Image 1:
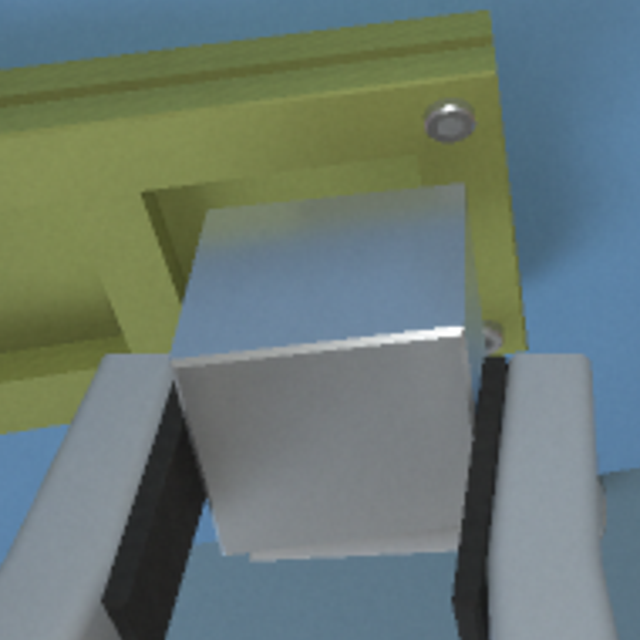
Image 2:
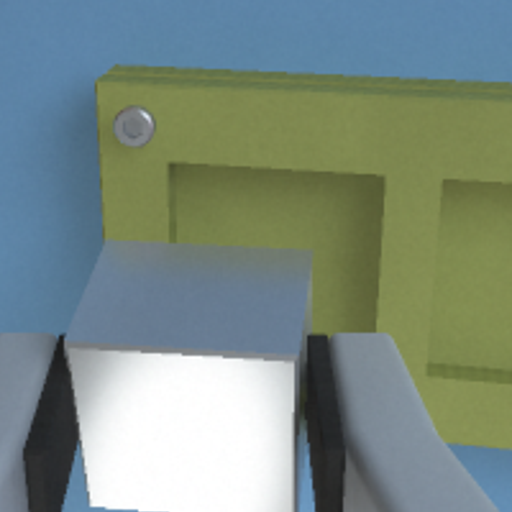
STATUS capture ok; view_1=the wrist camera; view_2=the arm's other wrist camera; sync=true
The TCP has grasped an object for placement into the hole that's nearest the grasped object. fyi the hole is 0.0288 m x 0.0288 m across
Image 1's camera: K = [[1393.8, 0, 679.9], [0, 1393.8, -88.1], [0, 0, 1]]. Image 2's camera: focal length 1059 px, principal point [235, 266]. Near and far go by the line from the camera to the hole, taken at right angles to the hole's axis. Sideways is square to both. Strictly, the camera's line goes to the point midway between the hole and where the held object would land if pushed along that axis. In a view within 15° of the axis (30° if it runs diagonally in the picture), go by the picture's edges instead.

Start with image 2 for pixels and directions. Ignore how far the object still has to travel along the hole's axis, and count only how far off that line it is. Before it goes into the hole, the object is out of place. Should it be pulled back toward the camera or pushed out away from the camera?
Pulled back
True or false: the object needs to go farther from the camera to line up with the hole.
False
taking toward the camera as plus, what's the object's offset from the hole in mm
-6.5 mm
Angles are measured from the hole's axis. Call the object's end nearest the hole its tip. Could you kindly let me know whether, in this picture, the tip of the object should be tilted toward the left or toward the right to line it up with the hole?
The tip should be tilted toward the right.
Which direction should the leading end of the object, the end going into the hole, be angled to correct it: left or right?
right
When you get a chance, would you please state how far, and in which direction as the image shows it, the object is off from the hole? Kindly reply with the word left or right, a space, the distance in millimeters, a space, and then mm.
left 4.5 mm
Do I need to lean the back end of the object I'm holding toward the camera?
Yes.
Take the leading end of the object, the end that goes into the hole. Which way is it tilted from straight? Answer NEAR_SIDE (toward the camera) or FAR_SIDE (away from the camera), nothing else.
NEAR_SIDE
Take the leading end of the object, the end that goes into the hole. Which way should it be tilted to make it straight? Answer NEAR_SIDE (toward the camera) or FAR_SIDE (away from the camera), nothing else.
FAR_SIDE
